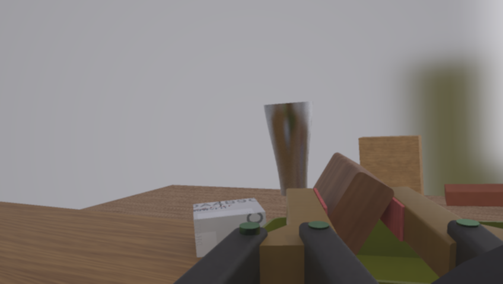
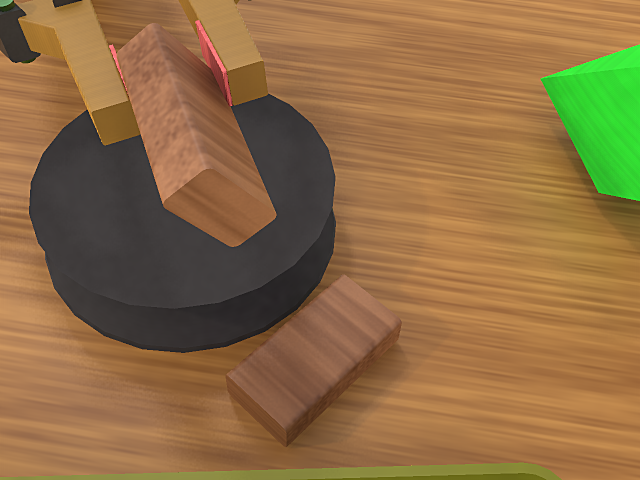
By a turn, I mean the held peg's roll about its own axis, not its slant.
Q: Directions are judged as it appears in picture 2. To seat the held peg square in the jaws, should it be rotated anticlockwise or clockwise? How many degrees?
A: 31 degrees clockwise
